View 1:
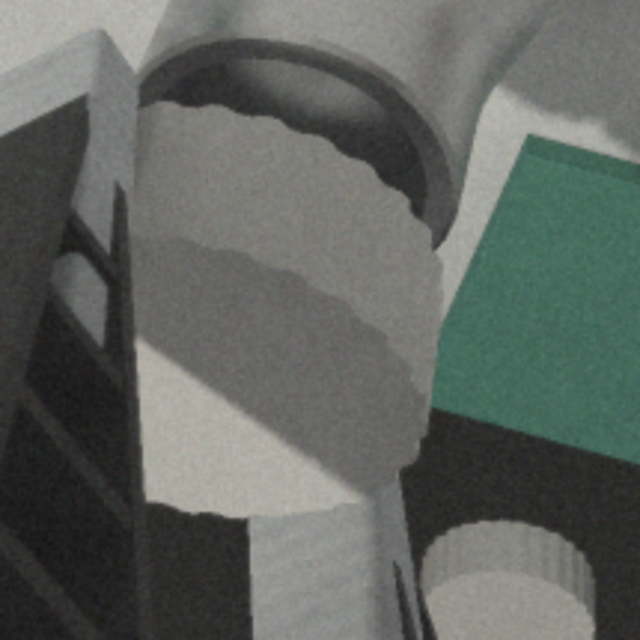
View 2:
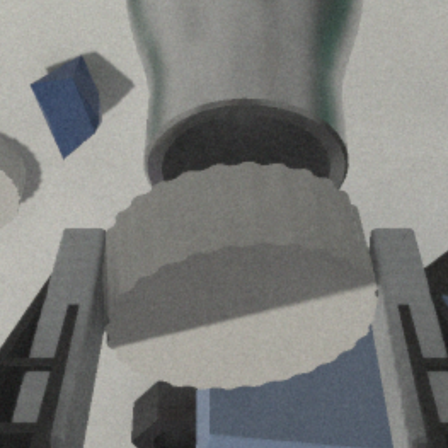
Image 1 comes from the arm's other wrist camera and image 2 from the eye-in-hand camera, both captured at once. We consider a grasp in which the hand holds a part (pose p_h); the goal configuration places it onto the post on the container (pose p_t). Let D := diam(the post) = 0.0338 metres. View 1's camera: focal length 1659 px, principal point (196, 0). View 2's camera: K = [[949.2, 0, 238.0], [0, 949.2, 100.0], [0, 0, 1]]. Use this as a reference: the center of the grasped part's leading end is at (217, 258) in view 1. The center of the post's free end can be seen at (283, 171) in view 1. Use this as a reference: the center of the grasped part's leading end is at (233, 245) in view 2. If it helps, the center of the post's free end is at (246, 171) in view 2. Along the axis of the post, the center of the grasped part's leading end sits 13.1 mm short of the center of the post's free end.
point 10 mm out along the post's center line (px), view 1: (257, 246)
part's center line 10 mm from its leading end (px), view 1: (194, 350)
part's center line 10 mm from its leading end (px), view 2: (240, 300)
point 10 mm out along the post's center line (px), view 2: (246, 221)
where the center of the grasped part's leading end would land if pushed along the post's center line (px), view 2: (233, 179)
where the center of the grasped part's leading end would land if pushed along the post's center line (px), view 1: (253, 161)
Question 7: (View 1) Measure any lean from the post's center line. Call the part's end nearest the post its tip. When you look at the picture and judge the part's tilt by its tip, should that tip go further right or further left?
The tip should go further right.
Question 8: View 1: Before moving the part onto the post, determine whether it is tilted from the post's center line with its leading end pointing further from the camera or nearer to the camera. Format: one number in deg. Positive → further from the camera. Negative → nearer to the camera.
-4
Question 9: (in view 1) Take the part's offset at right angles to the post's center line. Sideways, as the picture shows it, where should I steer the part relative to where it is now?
Further right
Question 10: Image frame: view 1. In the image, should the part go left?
No
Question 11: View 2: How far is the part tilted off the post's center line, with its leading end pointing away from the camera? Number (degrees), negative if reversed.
1
